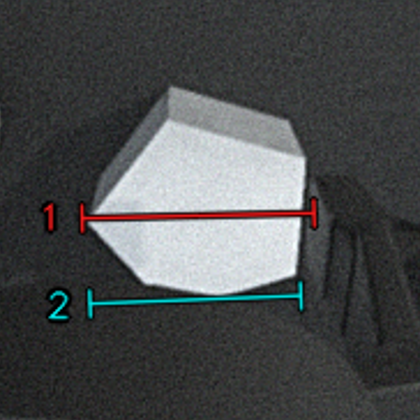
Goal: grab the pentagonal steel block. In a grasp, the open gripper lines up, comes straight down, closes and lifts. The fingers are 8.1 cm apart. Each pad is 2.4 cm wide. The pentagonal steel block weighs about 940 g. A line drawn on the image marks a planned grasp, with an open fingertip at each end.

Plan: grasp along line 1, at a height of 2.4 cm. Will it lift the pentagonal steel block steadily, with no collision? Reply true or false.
true
